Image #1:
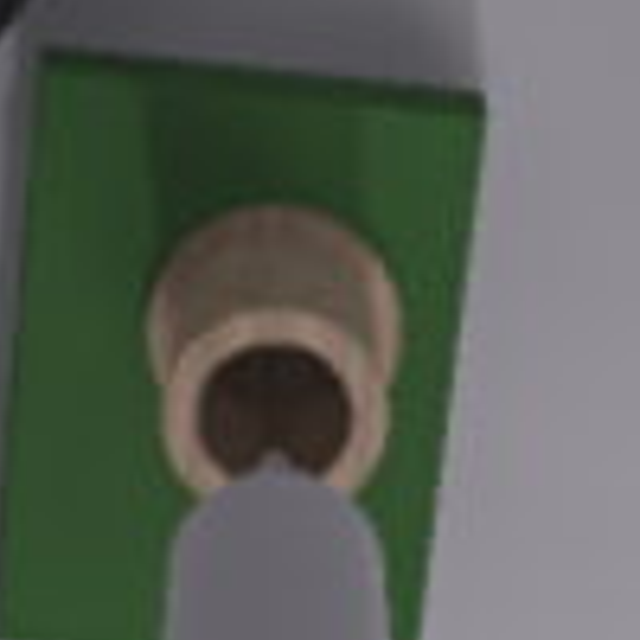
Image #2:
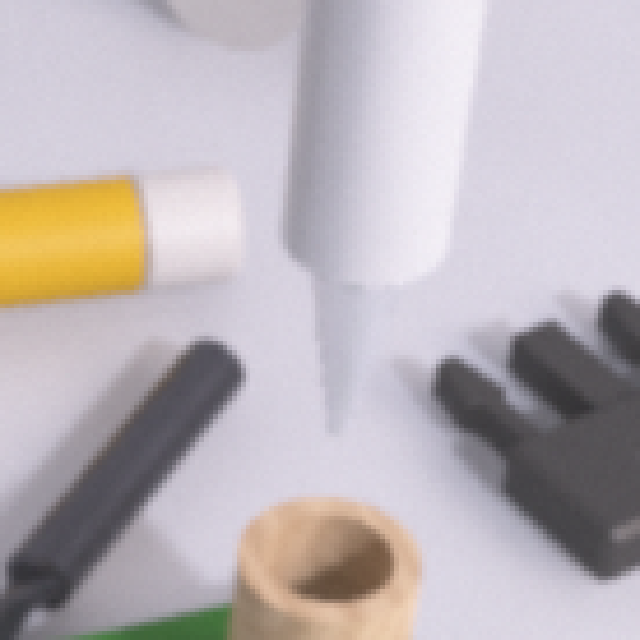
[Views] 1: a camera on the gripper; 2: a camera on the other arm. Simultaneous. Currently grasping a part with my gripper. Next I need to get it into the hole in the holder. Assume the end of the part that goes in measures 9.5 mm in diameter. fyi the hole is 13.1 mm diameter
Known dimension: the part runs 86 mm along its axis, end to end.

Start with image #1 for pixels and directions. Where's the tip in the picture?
(275, 462)

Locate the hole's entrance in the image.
(274, 417)

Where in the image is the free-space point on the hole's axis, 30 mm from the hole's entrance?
(274, 549)

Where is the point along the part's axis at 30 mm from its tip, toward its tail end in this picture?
(275, 608)

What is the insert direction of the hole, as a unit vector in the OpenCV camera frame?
[0.00, -0.32, 0.95]

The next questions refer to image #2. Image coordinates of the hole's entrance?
(329, 557)

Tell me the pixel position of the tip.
(337, 430)

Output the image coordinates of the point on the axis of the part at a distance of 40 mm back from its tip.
(384, 76)

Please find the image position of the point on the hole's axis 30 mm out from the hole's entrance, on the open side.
(361, 320)

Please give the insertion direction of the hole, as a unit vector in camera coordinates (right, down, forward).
[0.00, 0.70, 0.71]

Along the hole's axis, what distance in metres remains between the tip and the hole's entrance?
0.0154 m

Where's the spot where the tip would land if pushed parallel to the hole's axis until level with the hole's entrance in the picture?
(322, 547)

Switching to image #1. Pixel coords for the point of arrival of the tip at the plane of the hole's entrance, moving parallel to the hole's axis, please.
(275, 399)

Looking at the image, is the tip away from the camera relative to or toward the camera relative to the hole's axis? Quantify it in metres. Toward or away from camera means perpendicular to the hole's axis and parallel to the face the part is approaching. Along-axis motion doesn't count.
toward, 0.0016 m
